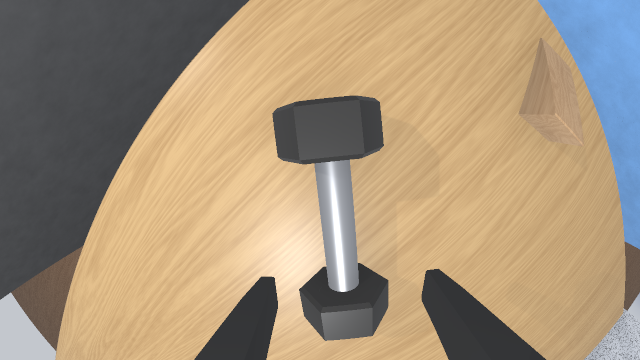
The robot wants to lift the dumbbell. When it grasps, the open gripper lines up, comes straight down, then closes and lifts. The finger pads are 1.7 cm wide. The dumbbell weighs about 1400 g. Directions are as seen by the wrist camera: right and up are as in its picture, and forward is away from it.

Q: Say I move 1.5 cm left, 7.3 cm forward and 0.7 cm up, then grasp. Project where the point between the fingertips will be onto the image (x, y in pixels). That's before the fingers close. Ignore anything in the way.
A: (318, 238)

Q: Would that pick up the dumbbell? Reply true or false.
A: false
